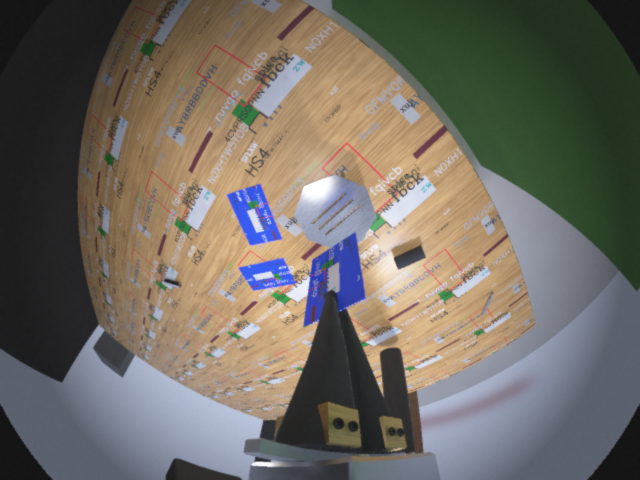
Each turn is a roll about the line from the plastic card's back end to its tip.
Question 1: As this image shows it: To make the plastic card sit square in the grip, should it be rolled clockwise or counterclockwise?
Counterclockwise
